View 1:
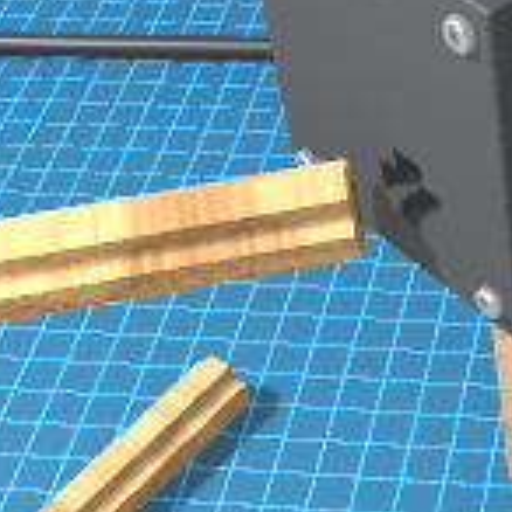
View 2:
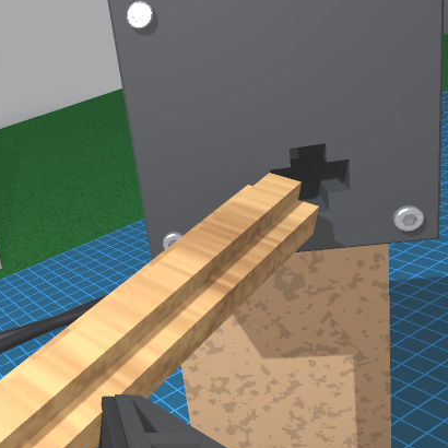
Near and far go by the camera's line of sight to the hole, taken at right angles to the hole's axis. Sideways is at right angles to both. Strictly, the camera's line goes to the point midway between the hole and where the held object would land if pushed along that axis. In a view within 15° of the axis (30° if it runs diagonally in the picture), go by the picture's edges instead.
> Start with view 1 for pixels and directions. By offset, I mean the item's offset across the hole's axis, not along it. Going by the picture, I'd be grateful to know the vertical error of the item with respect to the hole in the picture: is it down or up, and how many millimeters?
Up, 3 mm

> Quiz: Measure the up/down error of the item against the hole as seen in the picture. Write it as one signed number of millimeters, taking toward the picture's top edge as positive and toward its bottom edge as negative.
+3 mm

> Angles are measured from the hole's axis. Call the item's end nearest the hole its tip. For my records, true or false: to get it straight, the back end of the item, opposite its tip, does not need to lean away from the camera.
True

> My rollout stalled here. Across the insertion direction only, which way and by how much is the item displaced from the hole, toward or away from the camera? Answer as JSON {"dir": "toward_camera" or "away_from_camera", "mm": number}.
{"dir": "away_from_camera", "mm": 6}

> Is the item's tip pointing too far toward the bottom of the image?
Yes

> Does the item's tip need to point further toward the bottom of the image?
No
